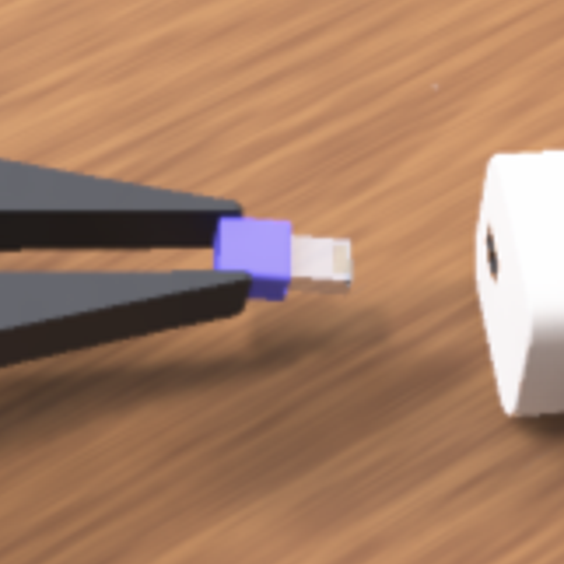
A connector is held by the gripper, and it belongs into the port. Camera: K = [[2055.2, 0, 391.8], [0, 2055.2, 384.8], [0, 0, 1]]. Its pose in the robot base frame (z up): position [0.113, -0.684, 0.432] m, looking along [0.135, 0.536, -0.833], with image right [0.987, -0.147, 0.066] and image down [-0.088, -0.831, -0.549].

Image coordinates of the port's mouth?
(492, 252)

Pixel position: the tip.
(348, 268)

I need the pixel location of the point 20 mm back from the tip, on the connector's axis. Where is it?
(267, 260)

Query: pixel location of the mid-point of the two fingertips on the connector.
(243, 258)

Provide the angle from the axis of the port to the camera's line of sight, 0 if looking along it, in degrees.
79°

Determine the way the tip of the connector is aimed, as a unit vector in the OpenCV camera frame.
[0.98, 0.08, 0.20]

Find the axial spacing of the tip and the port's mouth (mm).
35.7 mm

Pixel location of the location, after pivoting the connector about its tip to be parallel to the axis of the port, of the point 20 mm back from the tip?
(266, 274)

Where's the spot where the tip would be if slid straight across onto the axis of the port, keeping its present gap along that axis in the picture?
(348, 264)

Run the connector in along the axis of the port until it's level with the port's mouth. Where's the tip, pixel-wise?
(493, 256)

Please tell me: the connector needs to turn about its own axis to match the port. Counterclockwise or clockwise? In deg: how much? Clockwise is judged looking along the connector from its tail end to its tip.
Unclear from this view: somewhere between 21° clockwise and 13° counterclockwise. A closer look or another angle would help.

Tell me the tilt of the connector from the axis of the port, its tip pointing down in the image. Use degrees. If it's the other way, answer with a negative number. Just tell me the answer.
10

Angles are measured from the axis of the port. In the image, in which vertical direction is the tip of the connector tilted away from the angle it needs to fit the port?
Down

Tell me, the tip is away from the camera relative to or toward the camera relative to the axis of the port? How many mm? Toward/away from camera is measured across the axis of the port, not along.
Can't tell exactly from this view: probably between 7.0 mm toward and 12.0 mm away. A closer look or another angle would help.

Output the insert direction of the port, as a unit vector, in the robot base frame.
[1.00, 0.00, 0.00]

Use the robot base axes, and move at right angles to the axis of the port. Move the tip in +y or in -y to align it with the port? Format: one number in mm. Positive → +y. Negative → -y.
1.0

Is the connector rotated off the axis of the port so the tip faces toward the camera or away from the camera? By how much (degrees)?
Away, 3°

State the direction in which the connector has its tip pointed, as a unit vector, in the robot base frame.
[0.98, -0.10, -0.14]

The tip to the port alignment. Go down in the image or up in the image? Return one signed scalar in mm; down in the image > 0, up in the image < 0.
-0.9
